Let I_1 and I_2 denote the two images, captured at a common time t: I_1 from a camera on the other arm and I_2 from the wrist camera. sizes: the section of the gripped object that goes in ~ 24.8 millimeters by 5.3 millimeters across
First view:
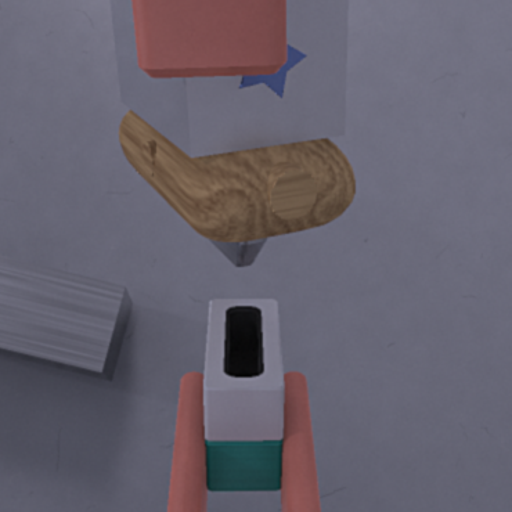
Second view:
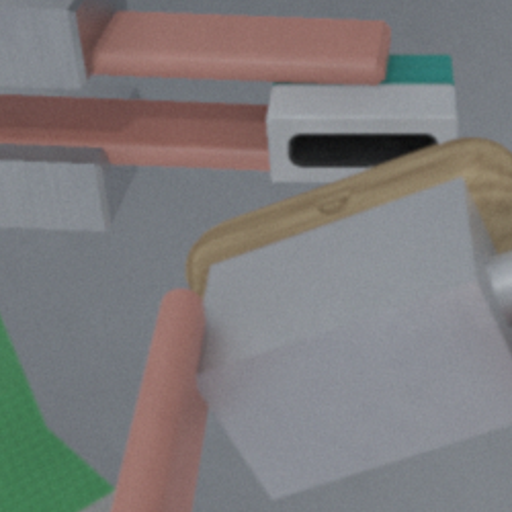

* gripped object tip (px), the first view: [229, 250]
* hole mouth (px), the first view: [243, 338]
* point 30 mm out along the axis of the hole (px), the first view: [243, 186]
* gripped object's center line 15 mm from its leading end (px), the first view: [225, 169]
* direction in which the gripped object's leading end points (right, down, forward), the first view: [0.03, 0.87, 0.49]
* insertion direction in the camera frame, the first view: [-0.01, 0.86, 0.50]
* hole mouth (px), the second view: [363, 150]
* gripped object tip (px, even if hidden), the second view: [367, 196]
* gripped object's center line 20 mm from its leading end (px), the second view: [367, 269]
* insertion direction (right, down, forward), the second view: [-0.03, -0.56, 0.83]
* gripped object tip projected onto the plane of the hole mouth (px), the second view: [369, 138]
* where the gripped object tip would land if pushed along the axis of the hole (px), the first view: [230, 336]

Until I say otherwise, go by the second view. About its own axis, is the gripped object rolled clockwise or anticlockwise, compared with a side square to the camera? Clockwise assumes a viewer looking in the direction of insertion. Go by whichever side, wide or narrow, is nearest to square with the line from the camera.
anticlockwise

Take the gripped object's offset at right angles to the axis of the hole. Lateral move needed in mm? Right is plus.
-1.0 mm

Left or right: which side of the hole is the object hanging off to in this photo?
right

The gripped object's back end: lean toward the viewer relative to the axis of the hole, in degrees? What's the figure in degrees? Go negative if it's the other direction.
2

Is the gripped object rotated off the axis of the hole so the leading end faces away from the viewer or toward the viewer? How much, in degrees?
2 deg away

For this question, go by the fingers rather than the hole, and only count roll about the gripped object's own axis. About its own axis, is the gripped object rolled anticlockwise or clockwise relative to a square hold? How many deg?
22 deg anticlockwise

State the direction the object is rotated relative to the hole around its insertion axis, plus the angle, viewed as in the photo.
counterclockwise, 22°

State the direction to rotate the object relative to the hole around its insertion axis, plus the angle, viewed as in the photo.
clockwise, 22°

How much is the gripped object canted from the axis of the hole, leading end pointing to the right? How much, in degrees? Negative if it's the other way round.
-1

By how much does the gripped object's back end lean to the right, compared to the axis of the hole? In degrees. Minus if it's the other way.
1

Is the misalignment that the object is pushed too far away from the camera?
No

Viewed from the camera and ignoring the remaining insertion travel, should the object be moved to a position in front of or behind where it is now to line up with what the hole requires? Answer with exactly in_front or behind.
behind
